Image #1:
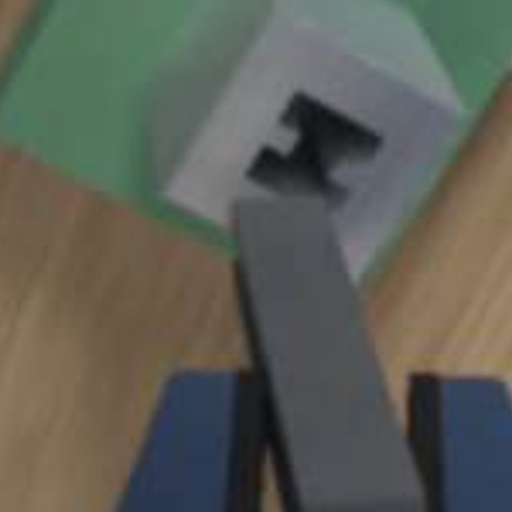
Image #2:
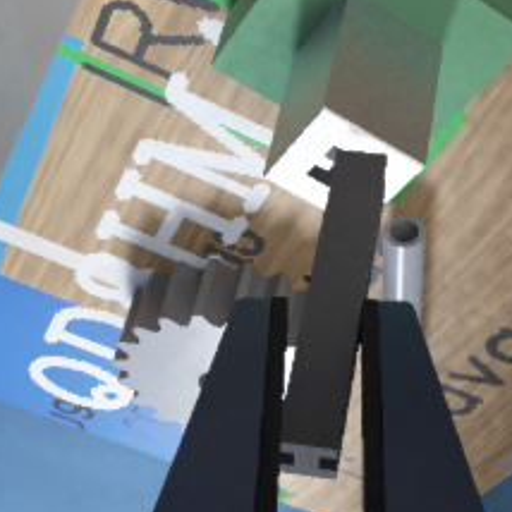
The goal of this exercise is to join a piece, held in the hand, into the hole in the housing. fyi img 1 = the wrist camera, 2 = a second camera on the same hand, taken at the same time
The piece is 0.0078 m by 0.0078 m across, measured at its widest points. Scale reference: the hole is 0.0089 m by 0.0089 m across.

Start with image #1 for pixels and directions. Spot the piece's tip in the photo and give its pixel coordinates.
[277, 240]
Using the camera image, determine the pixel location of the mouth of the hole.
[314, 157]
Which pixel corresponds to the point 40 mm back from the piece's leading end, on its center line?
[337, 460]
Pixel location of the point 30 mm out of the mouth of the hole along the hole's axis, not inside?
[363, 298]
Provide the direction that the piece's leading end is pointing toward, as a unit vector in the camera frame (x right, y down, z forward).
[-0.13, -0.48, 0.87]
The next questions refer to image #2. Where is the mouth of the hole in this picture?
[342, 172]
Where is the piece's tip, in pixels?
[362, 169]
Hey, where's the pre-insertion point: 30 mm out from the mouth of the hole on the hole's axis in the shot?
[312, 318]
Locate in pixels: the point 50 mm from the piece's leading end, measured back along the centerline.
[309, 443]
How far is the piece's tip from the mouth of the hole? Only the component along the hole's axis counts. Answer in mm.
4 mm
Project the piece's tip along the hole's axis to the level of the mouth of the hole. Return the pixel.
[365, 149]
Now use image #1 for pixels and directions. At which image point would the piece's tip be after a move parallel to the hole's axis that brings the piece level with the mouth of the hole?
[271, 221]
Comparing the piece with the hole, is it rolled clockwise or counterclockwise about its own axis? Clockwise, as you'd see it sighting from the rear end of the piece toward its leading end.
counterclockwise
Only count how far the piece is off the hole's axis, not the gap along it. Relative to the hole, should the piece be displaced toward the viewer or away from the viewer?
Toward the viewer
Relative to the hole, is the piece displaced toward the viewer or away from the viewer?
Away from the viewer
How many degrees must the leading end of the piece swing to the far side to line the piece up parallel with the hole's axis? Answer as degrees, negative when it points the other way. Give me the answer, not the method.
0
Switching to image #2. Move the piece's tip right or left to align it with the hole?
left
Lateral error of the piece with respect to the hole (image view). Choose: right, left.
Right
